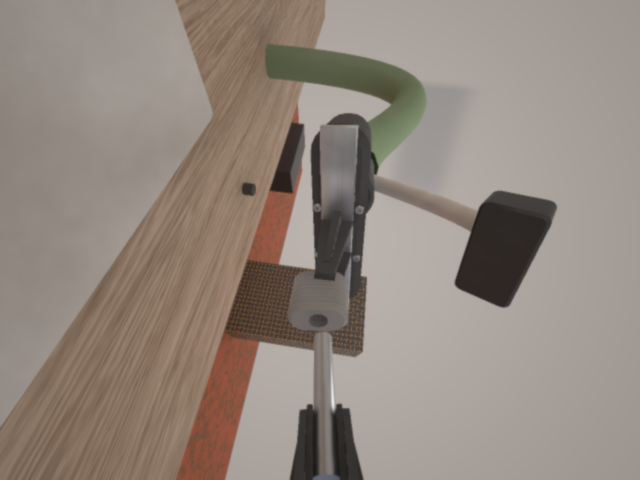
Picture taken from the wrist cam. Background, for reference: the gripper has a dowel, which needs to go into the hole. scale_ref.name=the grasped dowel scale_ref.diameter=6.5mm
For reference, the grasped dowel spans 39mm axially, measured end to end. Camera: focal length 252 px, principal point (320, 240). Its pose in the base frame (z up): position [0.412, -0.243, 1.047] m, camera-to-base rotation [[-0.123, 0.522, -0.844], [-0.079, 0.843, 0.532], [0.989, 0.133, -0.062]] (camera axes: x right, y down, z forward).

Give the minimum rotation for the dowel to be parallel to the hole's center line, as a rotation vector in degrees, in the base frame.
[0, 3, 0]
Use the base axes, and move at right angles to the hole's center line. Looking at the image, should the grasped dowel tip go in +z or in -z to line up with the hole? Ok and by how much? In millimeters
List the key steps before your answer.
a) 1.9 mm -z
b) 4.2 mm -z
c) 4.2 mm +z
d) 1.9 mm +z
Move right ≈ -1.9 mm, along [-0.09, -0.05, 1.00]
Move away from the camera ≈ -0.5 mm, along [0.00, 1.00, 0.05]
z: -1.9 × 1.0 + -0.5 × 0.05 = -1.9 mm
Final answer: a
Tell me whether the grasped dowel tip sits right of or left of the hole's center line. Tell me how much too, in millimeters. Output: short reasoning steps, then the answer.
Tip at (322, 337), hole at (318, 321)
Gap along the axis ≈ 7.0 mm
Pushed straight in, it lands at (323, 322)
Its miss has a component of 4.9 px right
Scale that way ≈ 2.55 px/mm
Offset = 4.9 / 2.55 = 1.9 mm
Final answer: 1.9 mm right
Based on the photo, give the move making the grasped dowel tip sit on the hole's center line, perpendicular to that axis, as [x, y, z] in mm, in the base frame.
[0.2, -0.4, -1.9]
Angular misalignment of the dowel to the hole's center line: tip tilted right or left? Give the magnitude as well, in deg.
3 degrees left
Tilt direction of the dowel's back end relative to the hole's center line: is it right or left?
right
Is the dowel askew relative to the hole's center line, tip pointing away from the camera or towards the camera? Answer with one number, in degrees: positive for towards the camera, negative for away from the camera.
0
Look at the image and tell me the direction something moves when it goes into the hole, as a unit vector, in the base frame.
[-1.00, 0.00, -0.09]
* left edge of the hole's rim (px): (308, 320)
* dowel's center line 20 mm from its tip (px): (324, 394)
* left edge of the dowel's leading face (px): (313, 337)
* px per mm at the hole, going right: 2.6
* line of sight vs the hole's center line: 50 degrees
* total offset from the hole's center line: 2.0 mm
